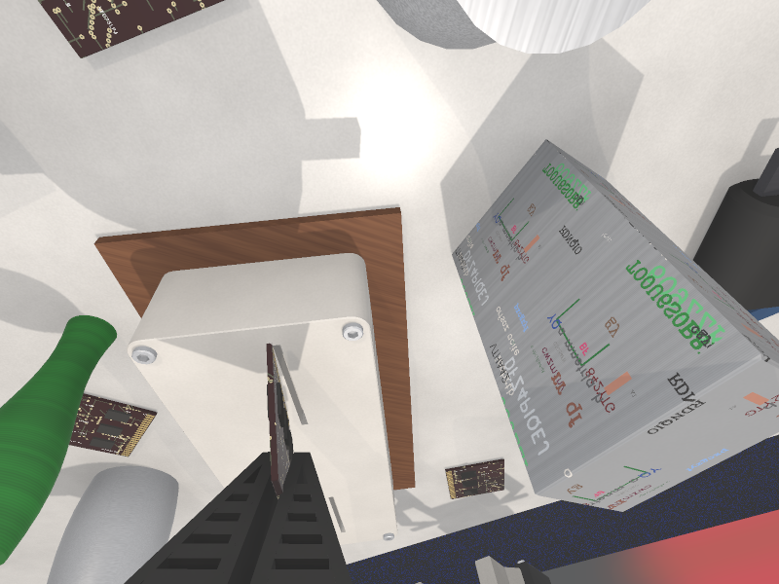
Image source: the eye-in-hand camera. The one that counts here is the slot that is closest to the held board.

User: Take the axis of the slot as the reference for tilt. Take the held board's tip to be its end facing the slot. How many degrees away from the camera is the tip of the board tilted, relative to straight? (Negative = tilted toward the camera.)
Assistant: -2°
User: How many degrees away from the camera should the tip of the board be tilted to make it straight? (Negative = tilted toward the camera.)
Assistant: 2°
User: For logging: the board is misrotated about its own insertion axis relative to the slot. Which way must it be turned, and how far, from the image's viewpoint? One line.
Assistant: counterclockwise 6 degrees
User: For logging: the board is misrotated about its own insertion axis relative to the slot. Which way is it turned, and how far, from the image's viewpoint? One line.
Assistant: clockwise 6 degrees
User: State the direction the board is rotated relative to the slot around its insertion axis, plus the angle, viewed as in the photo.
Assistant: clockwise, 6°
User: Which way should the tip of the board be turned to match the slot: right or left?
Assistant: Right
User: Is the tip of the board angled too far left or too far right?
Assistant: Too far left
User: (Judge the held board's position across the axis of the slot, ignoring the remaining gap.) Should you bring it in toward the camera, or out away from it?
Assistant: Out away from it
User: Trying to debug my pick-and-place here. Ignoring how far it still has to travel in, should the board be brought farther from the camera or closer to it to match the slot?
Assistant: Farther
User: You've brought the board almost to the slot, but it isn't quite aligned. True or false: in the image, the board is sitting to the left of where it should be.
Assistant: True
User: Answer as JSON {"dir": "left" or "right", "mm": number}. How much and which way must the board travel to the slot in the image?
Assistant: {"dir": "right", "mm": 4.4}
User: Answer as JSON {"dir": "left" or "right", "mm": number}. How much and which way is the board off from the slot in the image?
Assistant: {"dir": "left", "mm": 4.4}
